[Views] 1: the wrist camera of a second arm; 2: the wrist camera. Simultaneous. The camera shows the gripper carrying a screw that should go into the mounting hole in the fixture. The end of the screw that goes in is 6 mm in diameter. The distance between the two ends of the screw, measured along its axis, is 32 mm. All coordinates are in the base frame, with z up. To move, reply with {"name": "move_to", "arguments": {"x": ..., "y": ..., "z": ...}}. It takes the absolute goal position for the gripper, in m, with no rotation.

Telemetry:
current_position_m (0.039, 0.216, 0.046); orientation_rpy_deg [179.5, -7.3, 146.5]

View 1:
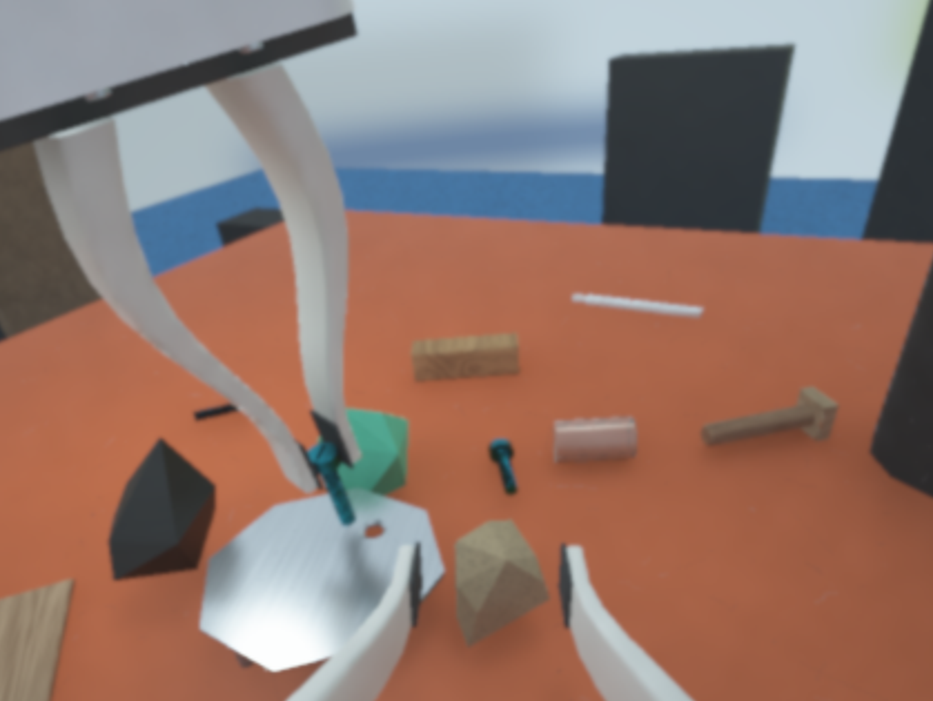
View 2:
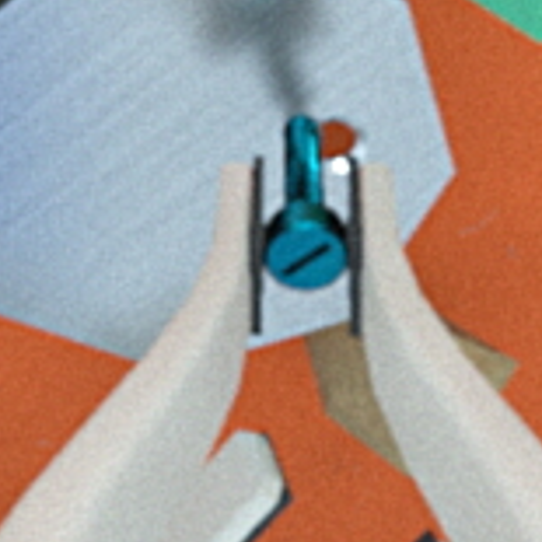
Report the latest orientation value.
[179.5, -7.3, 146.5]
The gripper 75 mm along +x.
{"name": "move_to", "arguments": {"x": 0.114, "y": 0.216, "z": 0.046}}
